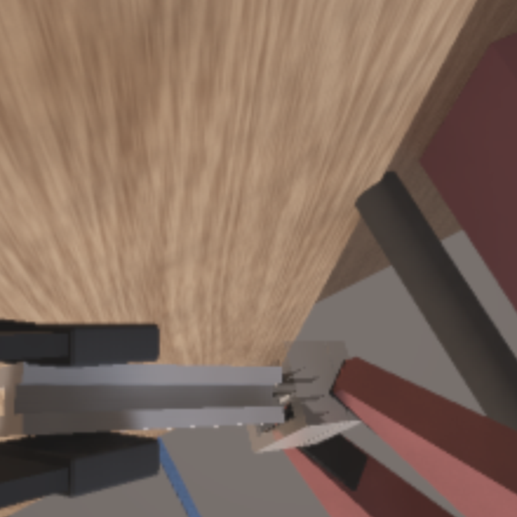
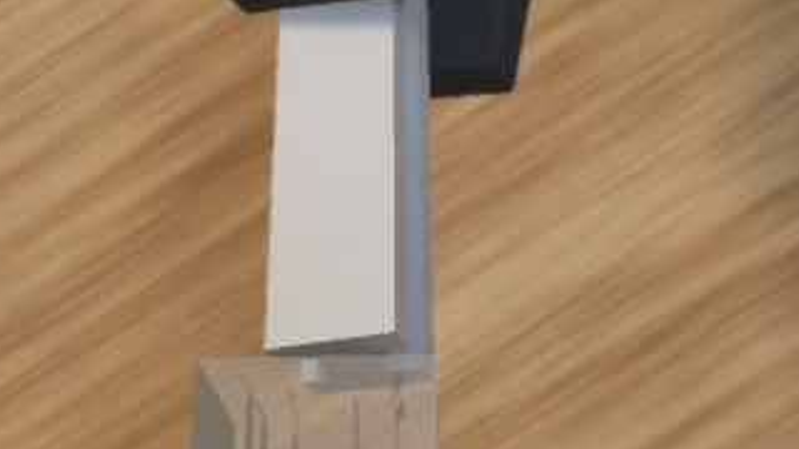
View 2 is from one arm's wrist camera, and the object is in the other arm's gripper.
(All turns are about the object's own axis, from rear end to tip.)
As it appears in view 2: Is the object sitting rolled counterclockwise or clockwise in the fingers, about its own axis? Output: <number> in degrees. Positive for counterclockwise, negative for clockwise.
-9
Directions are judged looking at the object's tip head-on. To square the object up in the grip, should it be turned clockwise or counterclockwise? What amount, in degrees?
9° counterclockwise
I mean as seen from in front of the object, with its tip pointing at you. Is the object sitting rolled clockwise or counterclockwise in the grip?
Clockwise
